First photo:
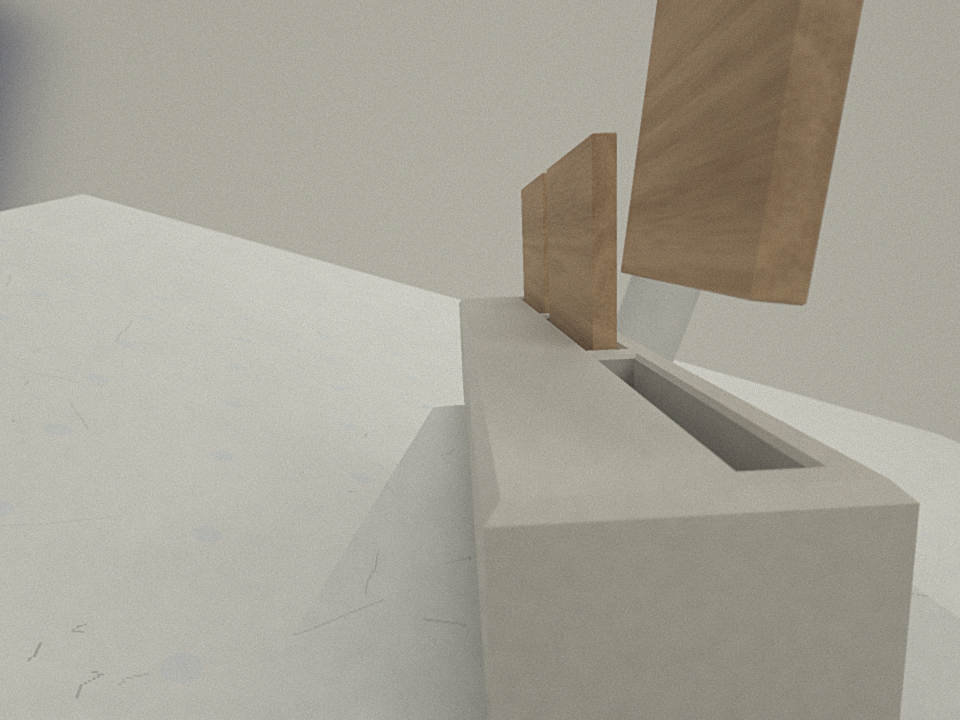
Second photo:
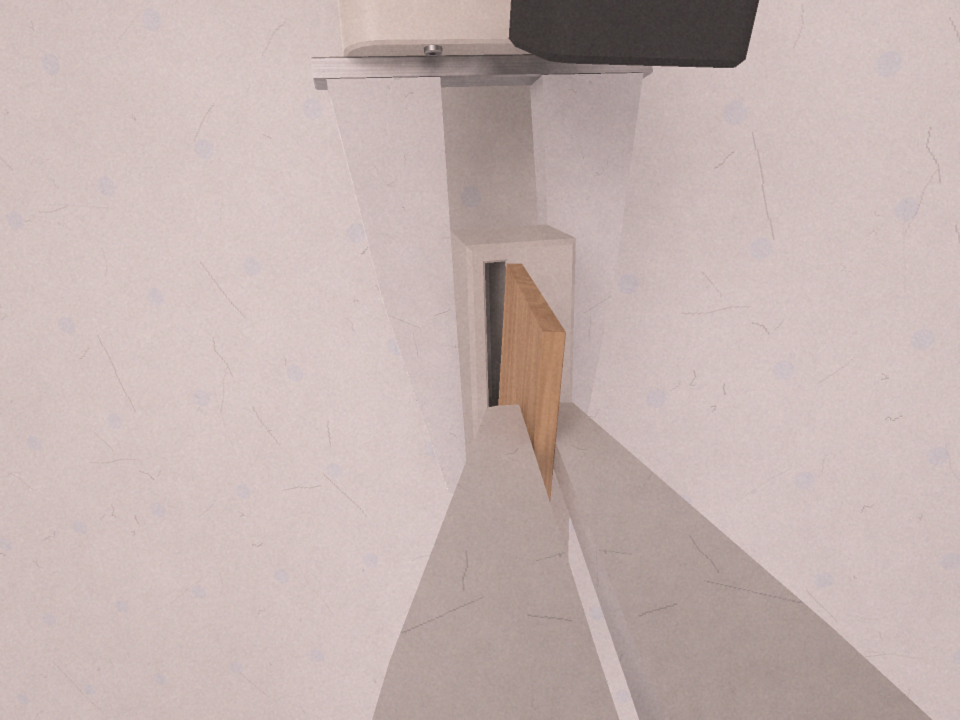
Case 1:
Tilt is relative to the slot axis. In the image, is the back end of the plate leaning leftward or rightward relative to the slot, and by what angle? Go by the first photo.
Rightward, 7°
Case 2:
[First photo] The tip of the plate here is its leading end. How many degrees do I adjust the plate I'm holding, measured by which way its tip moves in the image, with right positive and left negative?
7°
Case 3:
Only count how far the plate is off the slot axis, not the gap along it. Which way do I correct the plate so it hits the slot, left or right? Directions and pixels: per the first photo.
left
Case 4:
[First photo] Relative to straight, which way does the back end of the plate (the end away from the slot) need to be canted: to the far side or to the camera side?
Camera side
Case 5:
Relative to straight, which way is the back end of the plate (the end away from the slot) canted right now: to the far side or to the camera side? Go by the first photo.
Far side
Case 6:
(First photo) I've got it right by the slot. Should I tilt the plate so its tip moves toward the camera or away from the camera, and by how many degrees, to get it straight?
Tip away from the camera, 2°
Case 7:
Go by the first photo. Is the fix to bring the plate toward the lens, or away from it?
Away from the lens, 3.0 mm.
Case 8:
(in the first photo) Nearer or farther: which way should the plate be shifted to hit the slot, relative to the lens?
Farther
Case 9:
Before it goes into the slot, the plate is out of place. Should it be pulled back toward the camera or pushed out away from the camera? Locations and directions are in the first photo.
Pushed out
